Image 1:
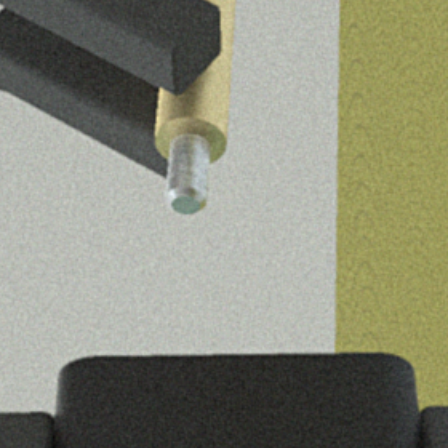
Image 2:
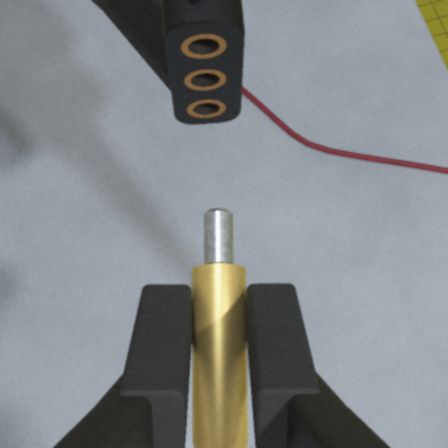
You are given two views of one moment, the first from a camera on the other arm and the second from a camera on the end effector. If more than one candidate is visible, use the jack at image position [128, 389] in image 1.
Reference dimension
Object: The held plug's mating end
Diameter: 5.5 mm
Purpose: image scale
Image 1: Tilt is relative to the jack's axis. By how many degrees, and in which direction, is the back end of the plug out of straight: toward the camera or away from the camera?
4.5°, toward the camera
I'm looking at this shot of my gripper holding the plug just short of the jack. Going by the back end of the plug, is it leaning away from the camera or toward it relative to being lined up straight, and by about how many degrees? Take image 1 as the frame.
Toward the camera, 4.5°
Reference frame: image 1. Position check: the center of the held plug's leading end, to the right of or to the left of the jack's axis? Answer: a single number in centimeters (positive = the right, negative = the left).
+0.6
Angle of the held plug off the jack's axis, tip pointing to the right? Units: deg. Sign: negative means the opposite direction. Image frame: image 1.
-2.8
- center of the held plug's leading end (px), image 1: (185, 205)
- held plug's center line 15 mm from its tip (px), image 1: (192, 120)
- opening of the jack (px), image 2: (203, 46)
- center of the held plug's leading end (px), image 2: (218, 210)
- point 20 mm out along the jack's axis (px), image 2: (212, 147)
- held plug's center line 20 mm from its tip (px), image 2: (219, 318)
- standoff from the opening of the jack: 3.0 cm
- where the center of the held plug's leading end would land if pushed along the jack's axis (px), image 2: (205, 63)
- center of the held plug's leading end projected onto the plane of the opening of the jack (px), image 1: (182, 389)
